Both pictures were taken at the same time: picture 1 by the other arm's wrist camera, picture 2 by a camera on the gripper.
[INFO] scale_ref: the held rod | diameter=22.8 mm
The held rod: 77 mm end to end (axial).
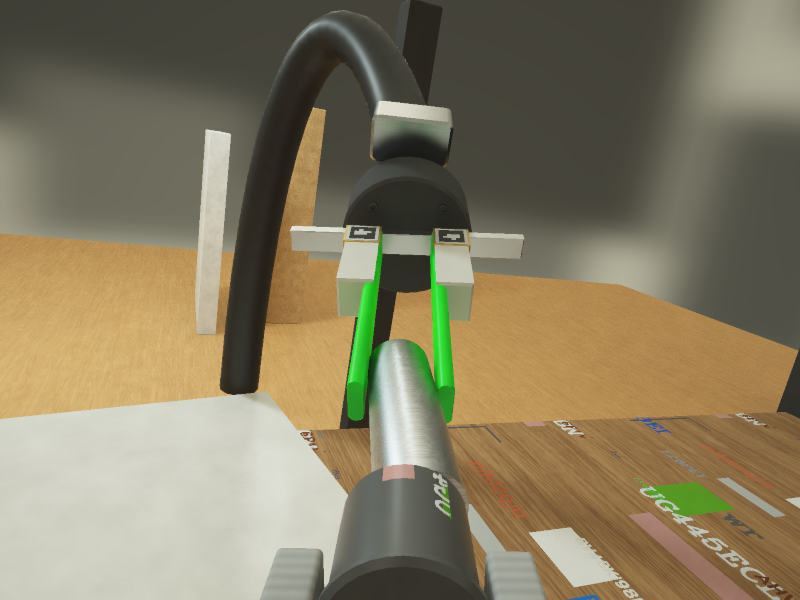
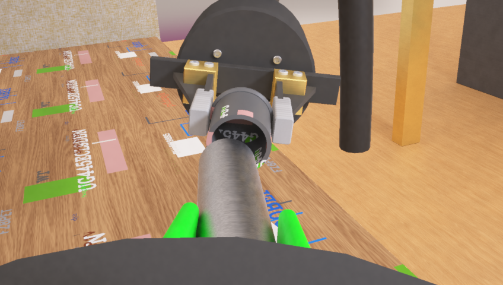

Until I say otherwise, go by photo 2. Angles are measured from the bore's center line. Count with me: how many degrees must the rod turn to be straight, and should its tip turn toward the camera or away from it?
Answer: 6 degrees, toward the camera.

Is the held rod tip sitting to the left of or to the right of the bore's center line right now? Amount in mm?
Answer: 3.7 mm left

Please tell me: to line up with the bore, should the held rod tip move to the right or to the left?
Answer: right

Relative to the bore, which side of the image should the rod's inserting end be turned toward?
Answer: Right

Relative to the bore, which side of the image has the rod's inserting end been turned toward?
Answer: Left

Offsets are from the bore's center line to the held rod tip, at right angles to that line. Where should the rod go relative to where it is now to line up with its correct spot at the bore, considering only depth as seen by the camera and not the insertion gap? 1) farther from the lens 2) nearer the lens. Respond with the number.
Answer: 2
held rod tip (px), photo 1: (421, 510)
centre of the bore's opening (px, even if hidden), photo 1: (404, 520)
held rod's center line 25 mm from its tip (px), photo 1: (411, 448)
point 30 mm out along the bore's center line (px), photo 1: (405, 451)
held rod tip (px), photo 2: (227, 165)
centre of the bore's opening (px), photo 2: (238, 144)
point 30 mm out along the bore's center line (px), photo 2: (235, 180)
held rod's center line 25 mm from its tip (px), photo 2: (230, 192)
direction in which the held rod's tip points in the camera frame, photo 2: [-0.09, -0.34, 0.94]
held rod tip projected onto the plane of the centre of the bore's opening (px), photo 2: (228, 153)
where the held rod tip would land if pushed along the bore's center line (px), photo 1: (422, 539)
